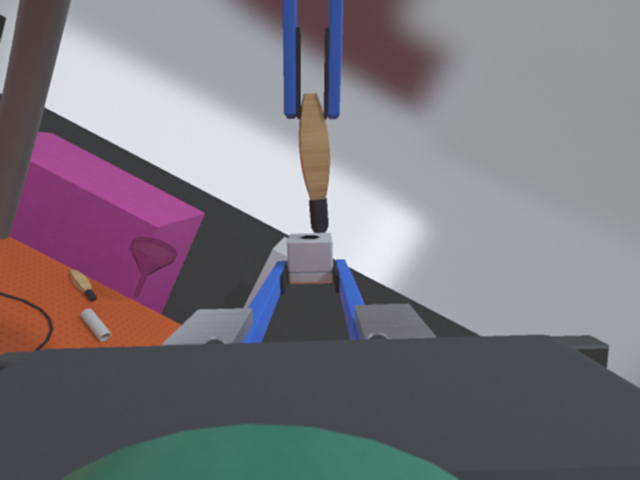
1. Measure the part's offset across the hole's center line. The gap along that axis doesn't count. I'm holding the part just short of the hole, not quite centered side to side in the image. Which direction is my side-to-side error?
Rightward.

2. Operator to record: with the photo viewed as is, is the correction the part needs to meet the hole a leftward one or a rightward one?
Leftward

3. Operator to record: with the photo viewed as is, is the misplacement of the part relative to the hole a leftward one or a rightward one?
Rightward

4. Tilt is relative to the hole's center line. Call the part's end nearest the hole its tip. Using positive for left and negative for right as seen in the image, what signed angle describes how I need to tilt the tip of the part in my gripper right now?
2.6°
